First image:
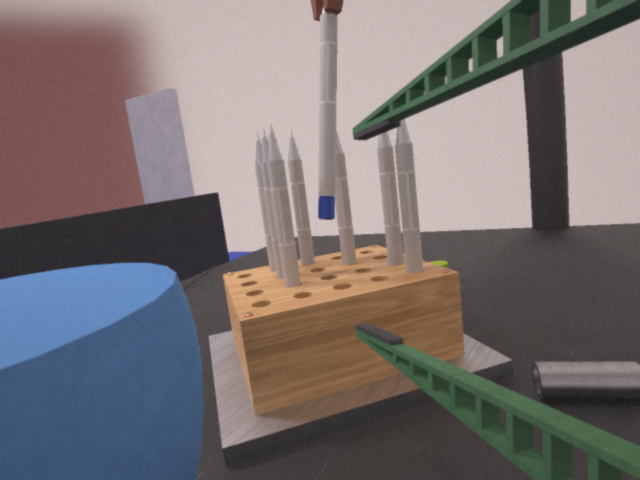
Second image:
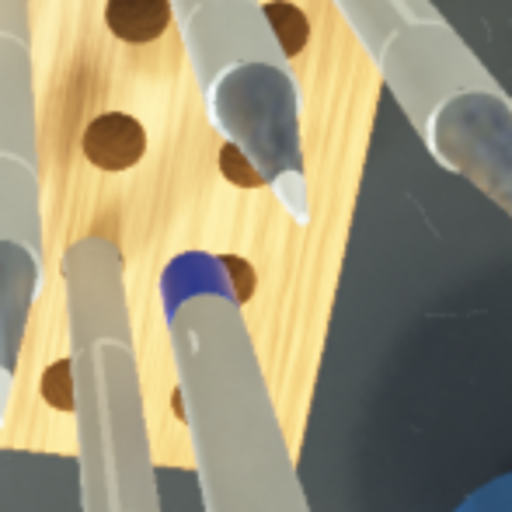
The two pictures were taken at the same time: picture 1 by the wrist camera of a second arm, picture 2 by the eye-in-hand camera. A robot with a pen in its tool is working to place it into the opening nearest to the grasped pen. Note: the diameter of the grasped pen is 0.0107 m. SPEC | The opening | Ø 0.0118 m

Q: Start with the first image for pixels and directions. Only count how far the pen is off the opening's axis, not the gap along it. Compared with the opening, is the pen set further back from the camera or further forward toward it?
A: Further forward
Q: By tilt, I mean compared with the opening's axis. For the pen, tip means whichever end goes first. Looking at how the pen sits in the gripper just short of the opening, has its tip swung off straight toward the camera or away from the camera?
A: Its tip has swung 6° toward the camera.
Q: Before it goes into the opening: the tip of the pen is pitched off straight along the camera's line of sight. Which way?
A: Toward the lens
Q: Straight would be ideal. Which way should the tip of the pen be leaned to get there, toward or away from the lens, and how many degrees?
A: Away from the lens, 6°
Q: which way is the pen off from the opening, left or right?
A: right
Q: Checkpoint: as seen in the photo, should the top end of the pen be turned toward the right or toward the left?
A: left
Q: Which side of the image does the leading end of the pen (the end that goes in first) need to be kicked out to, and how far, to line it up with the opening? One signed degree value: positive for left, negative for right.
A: -8°
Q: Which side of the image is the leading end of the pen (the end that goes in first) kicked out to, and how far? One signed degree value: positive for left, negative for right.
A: 8°
